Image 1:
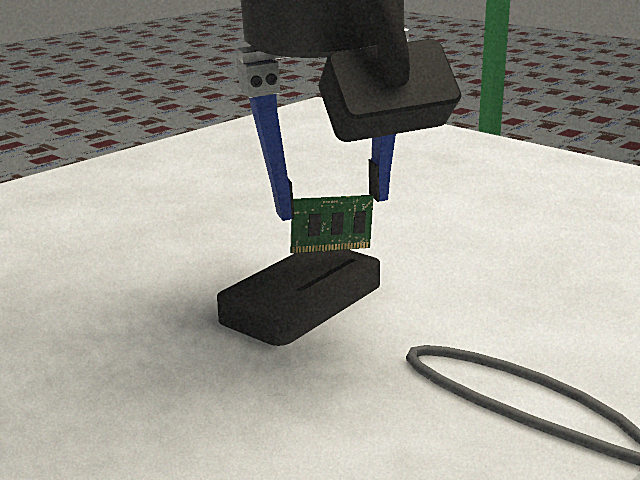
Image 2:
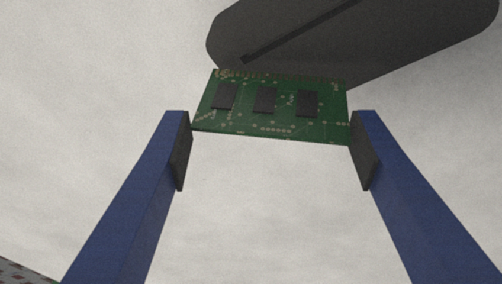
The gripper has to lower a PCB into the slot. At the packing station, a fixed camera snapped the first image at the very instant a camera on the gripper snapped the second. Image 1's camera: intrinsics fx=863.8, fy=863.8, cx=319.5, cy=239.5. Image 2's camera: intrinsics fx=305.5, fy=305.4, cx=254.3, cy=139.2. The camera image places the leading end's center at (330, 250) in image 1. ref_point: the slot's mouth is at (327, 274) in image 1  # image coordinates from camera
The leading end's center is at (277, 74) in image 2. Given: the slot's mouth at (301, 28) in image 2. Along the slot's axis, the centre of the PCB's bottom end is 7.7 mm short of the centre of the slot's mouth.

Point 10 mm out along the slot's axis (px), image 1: (326, 258)
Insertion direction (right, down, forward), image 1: [0.01, 0.92, 0.40]

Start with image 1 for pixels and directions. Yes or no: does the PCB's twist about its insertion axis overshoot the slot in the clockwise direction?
Yes

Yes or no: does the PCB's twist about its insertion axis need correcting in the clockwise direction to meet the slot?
No

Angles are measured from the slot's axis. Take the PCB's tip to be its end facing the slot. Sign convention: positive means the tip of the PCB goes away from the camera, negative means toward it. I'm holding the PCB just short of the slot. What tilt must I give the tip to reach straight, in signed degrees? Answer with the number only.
5

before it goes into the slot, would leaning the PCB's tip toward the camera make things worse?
yes
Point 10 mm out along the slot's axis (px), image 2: (302, 41)

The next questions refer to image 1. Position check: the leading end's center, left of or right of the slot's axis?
Right

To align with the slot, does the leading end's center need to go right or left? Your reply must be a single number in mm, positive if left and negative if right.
2.3
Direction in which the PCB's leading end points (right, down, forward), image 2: [0.14, -0.73, 0.67]

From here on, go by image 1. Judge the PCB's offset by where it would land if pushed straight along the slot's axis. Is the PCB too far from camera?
Yes

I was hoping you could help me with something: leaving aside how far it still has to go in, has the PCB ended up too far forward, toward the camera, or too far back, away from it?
back

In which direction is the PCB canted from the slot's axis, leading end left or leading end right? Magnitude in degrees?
Left, 3°

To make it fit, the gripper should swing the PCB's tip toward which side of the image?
Right
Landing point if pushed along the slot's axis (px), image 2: (277, 64)
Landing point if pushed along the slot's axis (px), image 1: (330, 262)
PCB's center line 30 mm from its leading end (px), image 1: (333, 201)
